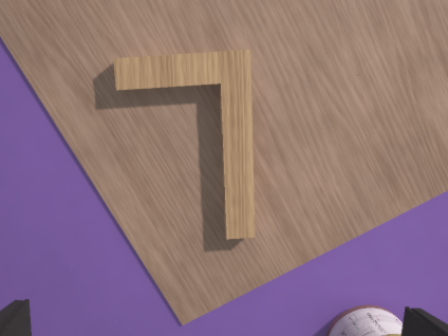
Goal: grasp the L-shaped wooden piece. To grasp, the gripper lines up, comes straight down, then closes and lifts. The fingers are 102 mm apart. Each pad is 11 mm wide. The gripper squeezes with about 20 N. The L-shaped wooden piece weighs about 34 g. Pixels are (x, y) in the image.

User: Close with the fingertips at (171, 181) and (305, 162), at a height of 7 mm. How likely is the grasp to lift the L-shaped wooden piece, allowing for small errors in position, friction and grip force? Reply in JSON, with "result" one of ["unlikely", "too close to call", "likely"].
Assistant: {"result": "likely"}
